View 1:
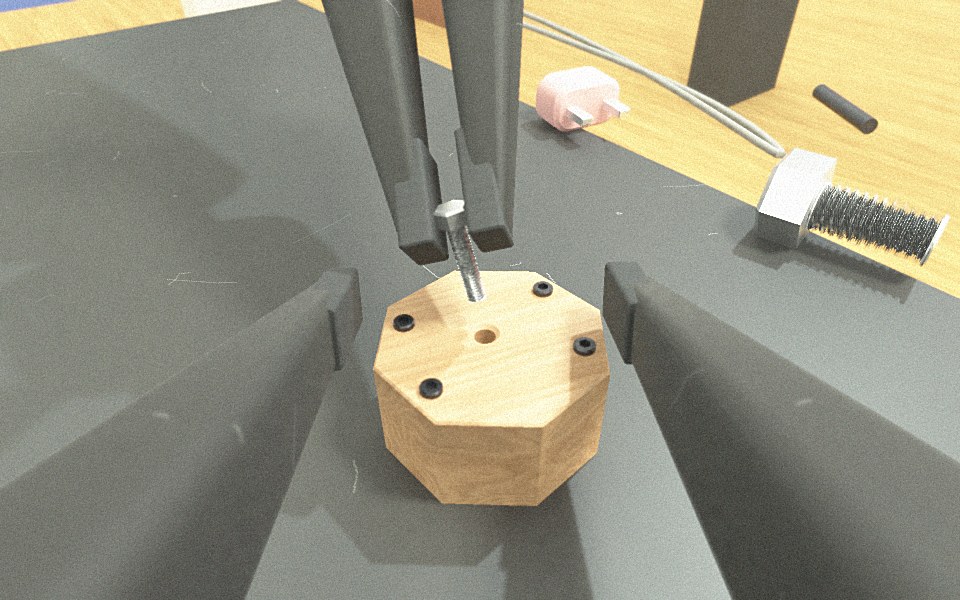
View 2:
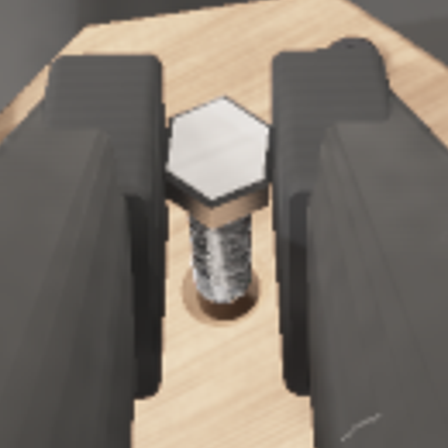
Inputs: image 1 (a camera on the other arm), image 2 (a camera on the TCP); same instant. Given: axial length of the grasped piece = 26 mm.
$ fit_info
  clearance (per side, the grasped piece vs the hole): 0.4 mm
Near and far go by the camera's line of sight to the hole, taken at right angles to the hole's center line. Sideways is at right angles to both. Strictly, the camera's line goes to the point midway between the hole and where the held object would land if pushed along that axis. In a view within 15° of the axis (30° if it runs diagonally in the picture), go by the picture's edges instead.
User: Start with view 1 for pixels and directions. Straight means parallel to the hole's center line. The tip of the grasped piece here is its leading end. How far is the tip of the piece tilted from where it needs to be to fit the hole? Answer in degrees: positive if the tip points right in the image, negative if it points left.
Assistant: +13°

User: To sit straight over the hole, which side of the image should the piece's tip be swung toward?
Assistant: Left

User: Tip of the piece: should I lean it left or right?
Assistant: Left.

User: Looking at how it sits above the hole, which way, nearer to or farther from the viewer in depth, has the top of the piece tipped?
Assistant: Away from the viewer

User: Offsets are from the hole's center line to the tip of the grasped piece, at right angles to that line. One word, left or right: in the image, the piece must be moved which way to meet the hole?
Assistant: right

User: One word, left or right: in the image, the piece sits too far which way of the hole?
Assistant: left

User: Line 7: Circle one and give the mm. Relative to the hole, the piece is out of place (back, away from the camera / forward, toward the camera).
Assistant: Back, away from the camera, 3.8 mm

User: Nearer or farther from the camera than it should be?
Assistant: farther
